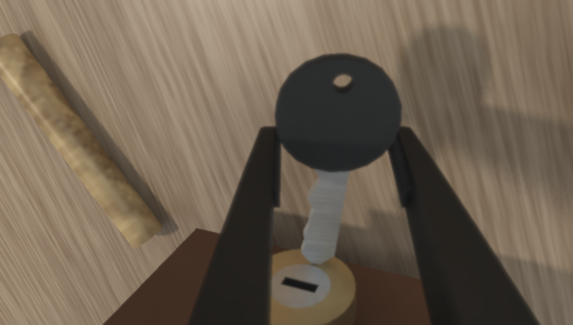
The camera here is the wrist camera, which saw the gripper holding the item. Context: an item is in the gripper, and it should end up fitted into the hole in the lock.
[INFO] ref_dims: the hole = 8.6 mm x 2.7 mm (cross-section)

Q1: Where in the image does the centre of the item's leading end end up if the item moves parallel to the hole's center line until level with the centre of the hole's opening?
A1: (316, 261)
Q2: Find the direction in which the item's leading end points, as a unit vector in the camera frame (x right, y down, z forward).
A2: [-0.08, 0.88, 0.47]
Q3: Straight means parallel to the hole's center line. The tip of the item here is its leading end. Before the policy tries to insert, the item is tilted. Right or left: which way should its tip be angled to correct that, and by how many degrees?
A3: Right, 8 degrees
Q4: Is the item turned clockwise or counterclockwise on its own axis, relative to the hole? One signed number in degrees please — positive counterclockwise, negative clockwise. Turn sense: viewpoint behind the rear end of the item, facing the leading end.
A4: 23
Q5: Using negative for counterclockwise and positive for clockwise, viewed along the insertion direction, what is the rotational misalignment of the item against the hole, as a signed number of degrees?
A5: -23°
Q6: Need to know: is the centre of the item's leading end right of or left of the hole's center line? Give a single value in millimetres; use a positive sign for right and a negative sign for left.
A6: 4.3
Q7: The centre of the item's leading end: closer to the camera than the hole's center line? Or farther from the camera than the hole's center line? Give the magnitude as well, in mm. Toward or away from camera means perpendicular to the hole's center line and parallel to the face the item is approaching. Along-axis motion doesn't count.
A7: Farther, 8.0 mm
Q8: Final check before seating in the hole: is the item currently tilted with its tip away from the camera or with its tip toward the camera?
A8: It is tilted with its tip 4° away from the camera.
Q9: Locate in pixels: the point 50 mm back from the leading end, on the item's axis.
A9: (343, 72)
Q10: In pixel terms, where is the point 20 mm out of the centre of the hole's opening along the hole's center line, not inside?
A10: (295, 213)
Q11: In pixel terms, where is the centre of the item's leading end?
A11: (316, 259)
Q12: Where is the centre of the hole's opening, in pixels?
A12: (299, 284)
